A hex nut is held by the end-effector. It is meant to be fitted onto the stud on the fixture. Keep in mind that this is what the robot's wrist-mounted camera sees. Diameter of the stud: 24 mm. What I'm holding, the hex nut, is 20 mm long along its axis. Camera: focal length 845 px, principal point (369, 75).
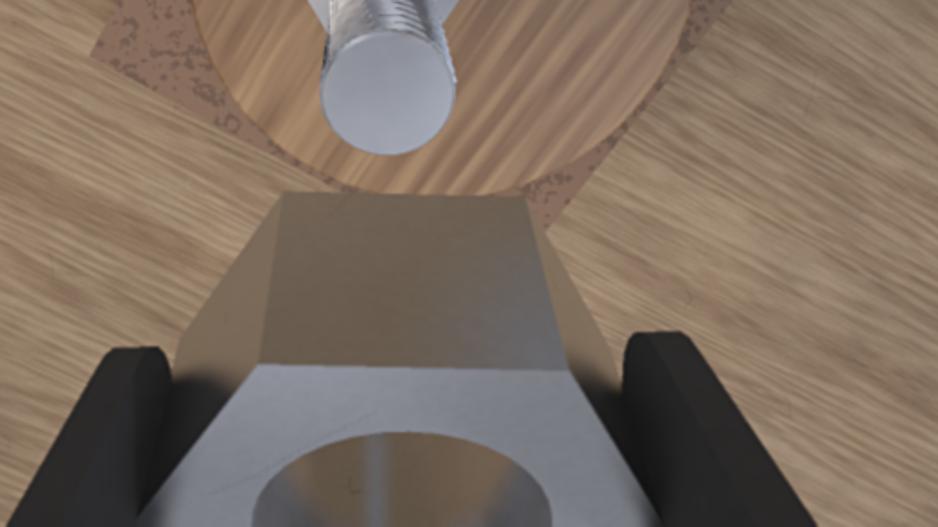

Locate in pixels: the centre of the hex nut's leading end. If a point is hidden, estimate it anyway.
(395, 340)
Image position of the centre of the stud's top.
(387, 96)
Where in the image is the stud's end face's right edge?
(451, 94)
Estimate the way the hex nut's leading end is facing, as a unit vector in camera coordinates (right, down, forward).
[0.00, -0.49, 0.87]
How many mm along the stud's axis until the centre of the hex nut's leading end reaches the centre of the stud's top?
60 mm
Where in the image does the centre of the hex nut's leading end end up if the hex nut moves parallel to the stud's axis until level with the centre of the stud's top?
(386, 106)
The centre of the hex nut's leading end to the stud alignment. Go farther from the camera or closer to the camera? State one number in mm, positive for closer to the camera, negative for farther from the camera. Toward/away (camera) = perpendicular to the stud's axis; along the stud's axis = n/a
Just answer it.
2
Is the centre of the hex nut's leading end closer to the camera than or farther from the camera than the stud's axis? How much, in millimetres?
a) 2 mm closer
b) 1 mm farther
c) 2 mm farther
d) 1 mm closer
c
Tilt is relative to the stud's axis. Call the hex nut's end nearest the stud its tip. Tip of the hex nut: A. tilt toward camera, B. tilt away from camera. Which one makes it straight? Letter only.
B
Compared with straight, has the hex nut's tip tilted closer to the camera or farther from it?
Closer to the camera.
